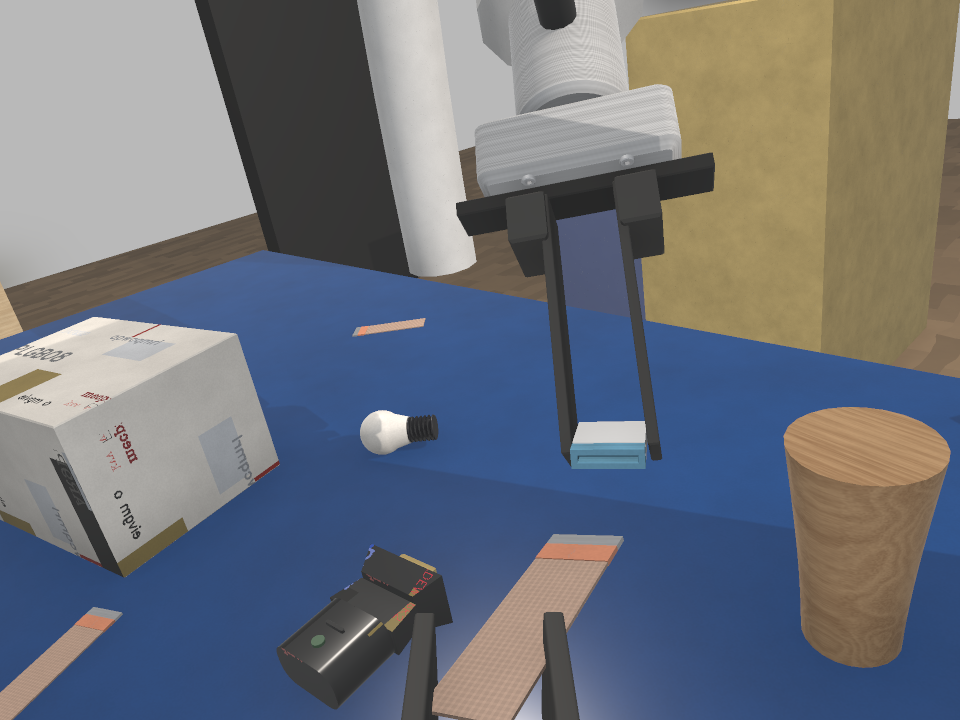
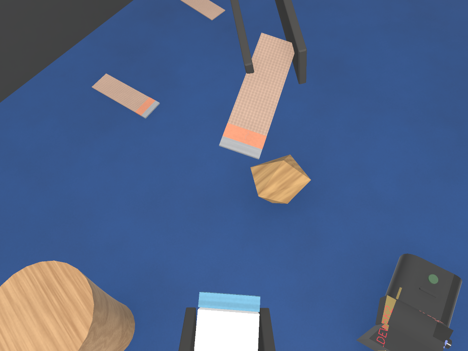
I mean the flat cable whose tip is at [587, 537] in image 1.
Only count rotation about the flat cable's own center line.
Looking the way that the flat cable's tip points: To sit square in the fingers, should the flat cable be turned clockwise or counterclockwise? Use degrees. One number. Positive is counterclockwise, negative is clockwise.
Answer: -15.2
